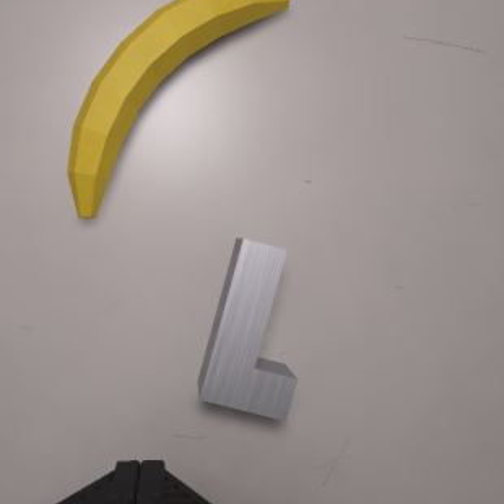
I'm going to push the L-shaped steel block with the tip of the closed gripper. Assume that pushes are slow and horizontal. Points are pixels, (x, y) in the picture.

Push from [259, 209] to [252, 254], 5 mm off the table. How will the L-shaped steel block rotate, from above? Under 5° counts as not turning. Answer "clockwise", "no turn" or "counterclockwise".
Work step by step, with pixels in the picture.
In the picture, it goes mostly down.
The center of mass is at [244, 334].
The push's line passes through the center of mass.
Pushing down, through the center of mass, slides it with almost no turn.
Answer: no turn
